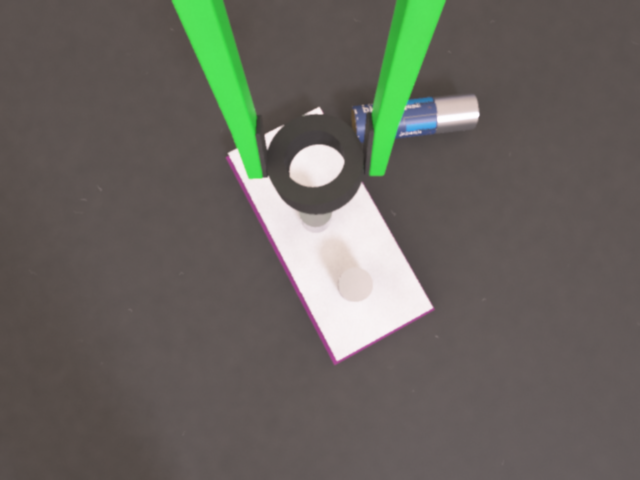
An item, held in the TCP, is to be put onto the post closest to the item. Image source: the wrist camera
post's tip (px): (315, 210)
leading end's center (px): (317, 171)
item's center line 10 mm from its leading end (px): (314, 160)
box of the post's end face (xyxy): [298, 194, 332, 227]
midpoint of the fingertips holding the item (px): (315, 167)
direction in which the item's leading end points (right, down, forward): [0.10, 0.25, 0.96]
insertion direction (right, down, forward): [0.00, 0.15, 0.99]
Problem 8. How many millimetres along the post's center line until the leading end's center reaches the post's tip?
Can't tell exactly from nearly end-on: about 48 to 72 mm. A look from the side would help.
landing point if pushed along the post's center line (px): (318, 207)
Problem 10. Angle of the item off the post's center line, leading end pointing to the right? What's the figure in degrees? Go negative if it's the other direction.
6.0
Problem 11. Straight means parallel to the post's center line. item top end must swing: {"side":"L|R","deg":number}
{"side":"R","deg":6.0}
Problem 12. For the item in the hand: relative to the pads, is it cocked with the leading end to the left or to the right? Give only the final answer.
right
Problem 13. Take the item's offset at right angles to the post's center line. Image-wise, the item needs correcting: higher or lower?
Lower
